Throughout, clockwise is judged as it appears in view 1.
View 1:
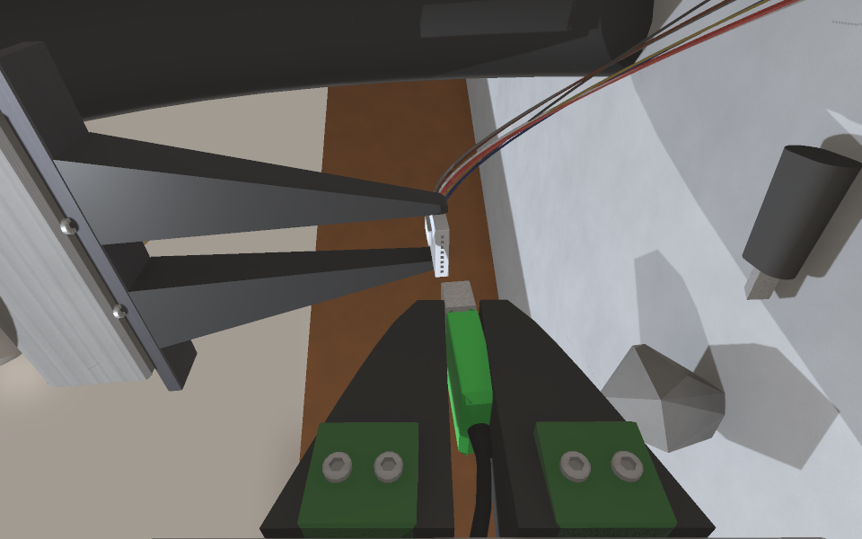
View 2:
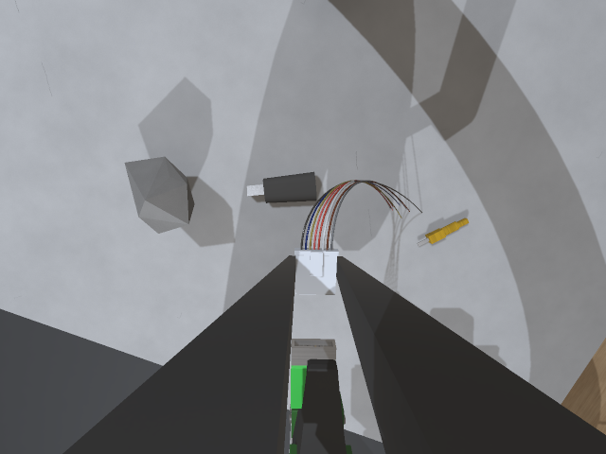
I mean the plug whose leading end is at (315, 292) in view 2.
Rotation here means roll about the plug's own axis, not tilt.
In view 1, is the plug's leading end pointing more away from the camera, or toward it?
Toward
